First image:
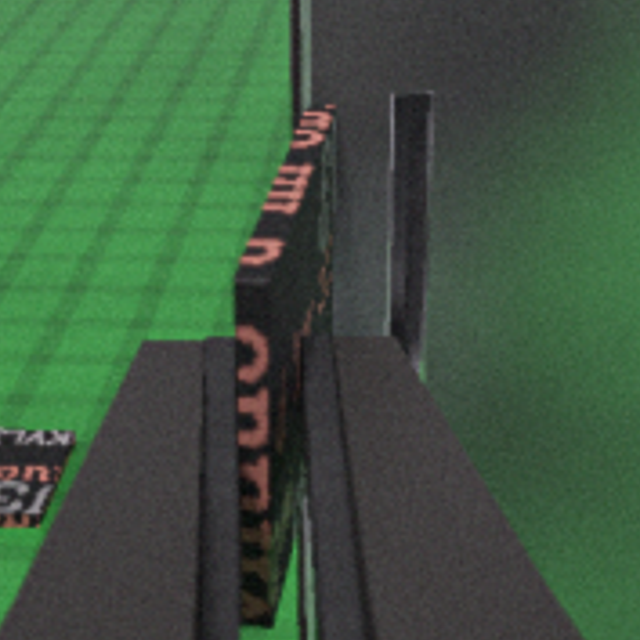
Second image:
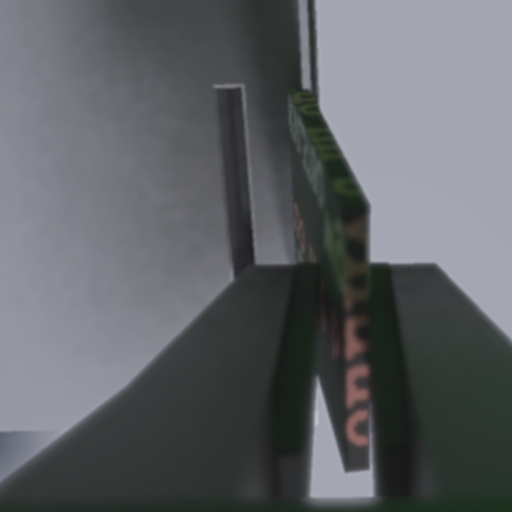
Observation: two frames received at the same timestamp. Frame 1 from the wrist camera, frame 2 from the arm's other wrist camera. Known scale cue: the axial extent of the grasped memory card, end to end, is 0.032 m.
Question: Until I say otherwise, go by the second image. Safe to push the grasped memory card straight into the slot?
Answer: Not yet. Swing the grasped memory card's rear end 10 degrees left and 2 degrees to the far side, pivoting on its leading end. Move the grasped memory card 0.0066 m left and 0.0017 m to the far side. Then guide it straight in.
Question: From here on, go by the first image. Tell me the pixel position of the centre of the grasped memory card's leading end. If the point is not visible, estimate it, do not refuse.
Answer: [320, 259]
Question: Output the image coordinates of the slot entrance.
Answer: [408, 253]
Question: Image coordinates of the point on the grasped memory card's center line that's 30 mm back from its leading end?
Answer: [259, 450]
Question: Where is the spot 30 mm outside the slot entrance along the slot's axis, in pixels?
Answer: [457, 442]
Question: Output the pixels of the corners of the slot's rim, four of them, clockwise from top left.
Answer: [395, 96], [430, 95], [419, 393], [388, 394]
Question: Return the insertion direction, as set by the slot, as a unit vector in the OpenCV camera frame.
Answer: [-0.01, -0.53, 0.85]
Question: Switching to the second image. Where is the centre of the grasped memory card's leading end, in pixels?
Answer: [302, 200]
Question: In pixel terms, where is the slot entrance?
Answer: [238, 202]
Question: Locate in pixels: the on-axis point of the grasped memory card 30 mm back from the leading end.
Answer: [352, 338]
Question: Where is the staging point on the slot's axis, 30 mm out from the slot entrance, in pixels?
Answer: [202, 344]
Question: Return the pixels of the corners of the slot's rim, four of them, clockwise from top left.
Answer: [215, 88], [241, 87], [258, 302], [235, 303]
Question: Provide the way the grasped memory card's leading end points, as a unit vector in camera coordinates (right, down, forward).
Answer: [-0.19, -0.49, 0.85]
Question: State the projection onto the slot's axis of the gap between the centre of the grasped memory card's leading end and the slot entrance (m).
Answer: 0.0003 m
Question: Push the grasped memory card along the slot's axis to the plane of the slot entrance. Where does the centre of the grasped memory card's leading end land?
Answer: [302, 199]
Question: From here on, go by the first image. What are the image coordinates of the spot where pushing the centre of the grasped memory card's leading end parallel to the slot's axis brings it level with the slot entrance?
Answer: [319, 257]
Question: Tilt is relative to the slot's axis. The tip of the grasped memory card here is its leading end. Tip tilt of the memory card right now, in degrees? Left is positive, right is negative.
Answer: -10°
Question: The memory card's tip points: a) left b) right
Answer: b
